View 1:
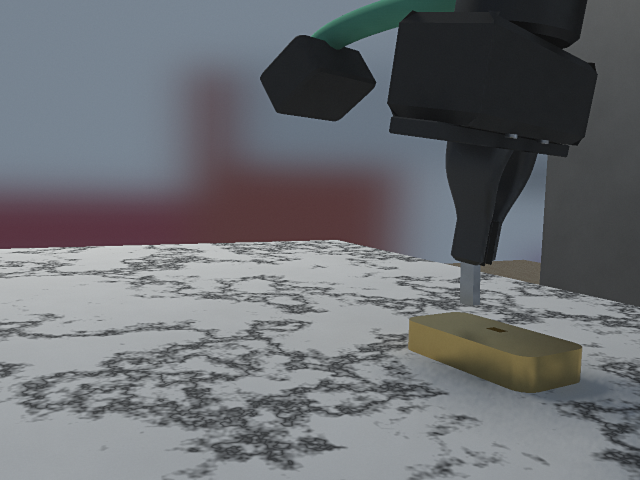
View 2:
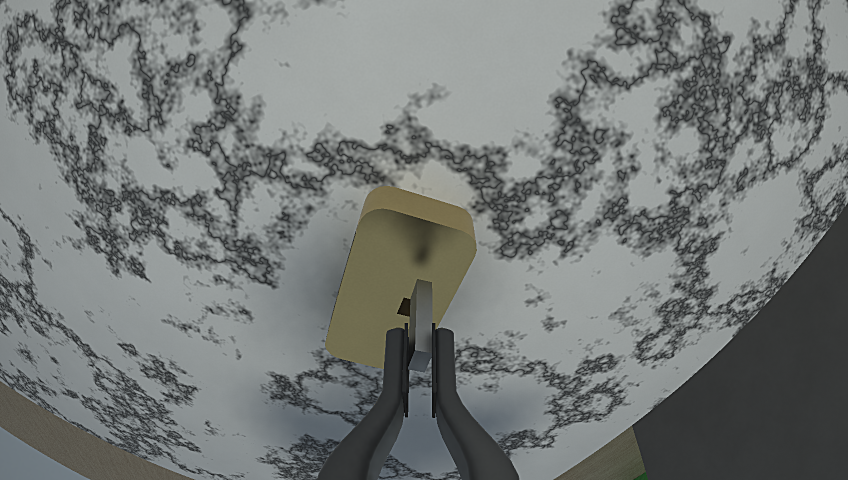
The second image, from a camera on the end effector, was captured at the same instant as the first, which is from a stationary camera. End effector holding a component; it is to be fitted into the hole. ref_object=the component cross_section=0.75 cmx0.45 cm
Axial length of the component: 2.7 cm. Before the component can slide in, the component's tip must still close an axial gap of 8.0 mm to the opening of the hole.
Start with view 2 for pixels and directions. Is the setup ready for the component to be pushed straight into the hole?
No. Swing the component's tail end 3° away from the viewer, pivoting on its leading end. Roll it 3° clockwise, as seen from its tail end. Shift the component 4 mm to the left and 15 mm away from the viewer. Then guide it straight in.
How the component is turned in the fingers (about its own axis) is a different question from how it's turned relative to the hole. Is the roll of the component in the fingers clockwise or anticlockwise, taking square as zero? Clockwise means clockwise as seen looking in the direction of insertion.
clockwise
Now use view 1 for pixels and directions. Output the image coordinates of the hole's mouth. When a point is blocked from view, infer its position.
(496, 329)
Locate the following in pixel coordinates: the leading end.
(469, 304)
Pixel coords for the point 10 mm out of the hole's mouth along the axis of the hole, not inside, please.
(498, 306)
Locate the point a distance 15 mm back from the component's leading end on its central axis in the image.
(470, 270)
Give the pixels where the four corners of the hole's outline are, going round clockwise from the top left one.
(485, 328), (493, 327), (508, 331), (499, 332)
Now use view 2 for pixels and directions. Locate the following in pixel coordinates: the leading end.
(421, 290)
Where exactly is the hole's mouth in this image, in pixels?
(407, 307)
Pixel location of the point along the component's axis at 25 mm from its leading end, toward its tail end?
(420, 354)
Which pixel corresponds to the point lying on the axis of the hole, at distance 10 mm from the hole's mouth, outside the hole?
(405, 329)
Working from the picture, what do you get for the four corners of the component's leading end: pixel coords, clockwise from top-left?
(417, 278), (432, 282), (425, 301), (410, 298)
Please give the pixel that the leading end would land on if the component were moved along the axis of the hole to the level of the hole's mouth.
(421, 272)
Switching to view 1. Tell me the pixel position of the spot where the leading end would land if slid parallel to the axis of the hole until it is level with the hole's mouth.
(469, 321)
